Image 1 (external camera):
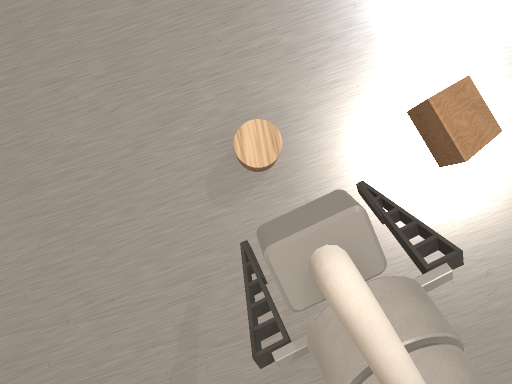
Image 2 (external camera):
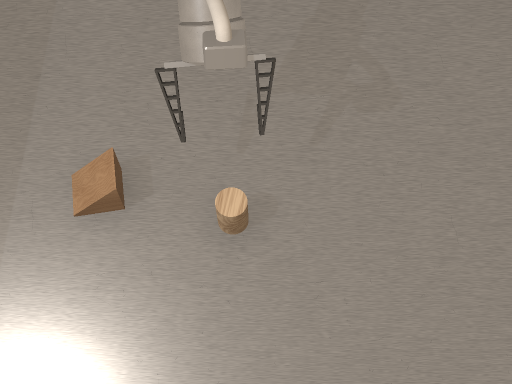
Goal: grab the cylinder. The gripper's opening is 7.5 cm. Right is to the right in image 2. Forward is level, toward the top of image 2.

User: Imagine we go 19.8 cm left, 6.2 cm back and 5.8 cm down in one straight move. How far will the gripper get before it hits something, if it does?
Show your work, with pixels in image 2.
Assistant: Path of the gripper's tip: (222, 137) to (37, 217)
Height above the table: 8.2 cm to 2.4 cm
After 16.3 cm, a finger hits the wedge at (116, 191).
Answer: About 16.3 cm
